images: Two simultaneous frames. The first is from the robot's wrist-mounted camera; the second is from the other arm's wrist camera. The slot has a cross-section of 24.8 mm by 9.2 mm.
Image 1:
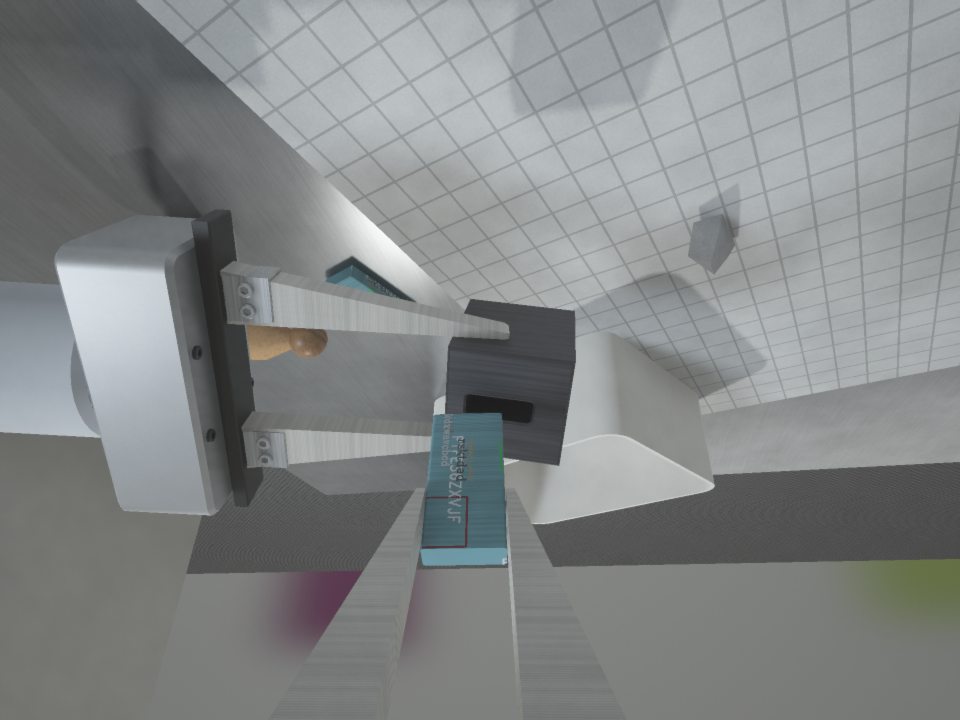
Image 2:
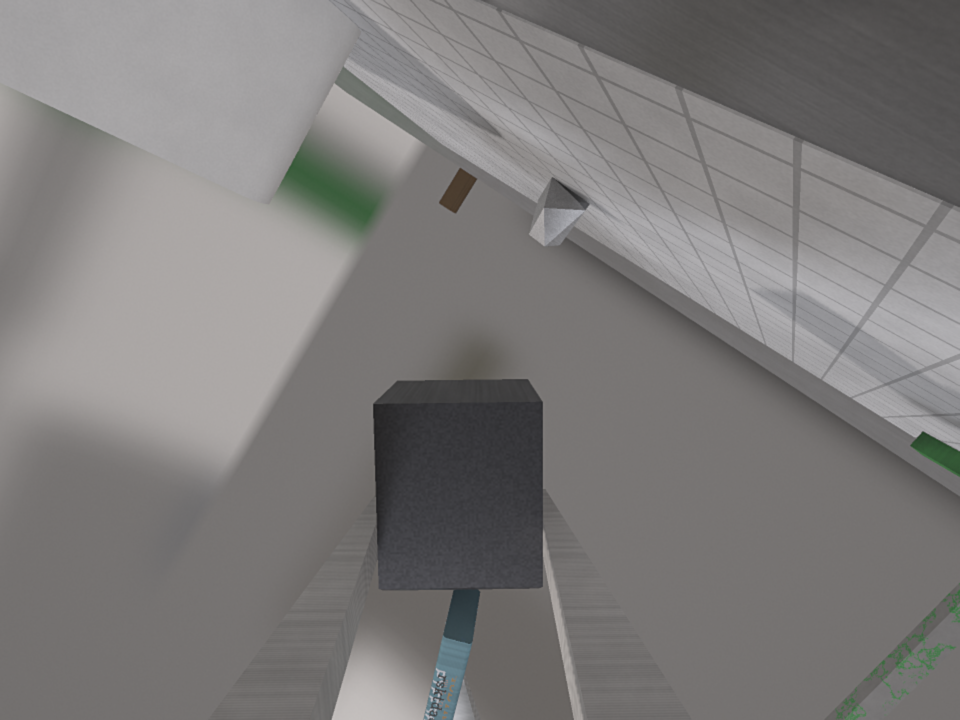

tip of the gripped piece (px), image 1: (468, 422)
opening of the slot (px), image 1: (498, 409)
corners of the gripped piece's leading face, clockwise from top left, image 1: (433, 414), (502, 412), (502, 429), (435, 431)
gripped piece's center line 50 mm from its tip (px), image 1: (464, 548)
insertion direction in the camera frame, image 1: [0.14, -0.43, 0.89]
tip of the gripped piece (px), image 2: (462, 611)
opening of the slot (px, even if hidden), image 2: (461, 558)
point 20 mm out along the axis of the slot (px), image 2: (462, 620)
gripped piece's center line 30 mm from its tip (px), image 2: (443, 694)
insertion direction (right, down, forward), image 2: [-0.01, -1.00, -0.10]
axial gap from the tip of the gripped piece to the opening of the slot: 11.9 mm
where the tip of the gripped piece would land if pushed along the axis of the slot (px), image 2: (462, 573)
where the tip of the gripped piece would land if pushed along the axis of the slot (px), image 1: (473, 405)

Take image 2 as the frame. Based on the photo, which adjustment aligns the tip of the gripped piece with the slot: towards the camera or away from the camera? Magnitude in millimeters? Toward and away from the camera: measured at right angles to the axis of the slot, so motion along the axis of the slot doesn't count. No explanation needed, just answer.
away, 9.5 mm

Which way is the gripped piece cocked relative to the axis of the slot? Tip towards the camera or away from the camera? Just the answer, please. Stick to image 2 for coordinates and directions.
towards

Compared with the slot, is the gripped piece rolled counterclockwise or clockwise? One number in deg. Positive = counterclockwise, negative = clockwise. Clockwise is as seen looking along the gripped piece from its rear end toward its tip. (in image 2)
5
